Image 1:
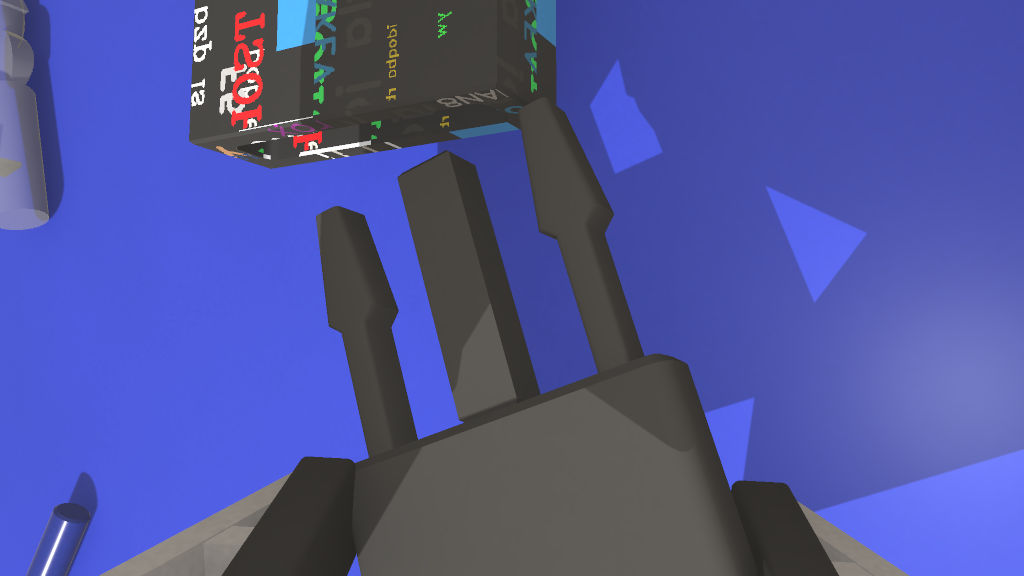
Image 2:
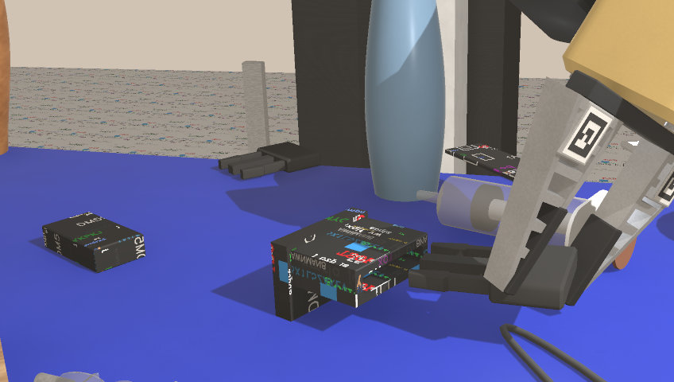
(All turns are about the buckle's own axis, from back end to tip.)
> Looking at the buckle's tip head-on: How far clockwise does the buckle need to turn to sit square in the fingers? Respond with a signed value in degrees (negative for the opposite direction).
-27
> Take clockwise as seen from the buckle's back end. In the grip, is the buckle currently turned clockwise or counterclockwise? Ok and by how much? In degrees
27° counterclockwise
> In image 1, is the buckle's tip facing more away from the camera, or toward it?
Away
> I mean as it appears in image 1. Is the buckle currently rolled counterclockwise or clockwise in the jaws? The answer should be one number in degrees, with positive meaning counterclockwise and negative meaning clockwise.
27
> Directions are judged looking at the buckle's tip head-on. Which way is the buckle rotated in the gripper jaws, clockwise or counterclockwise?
Clockwise
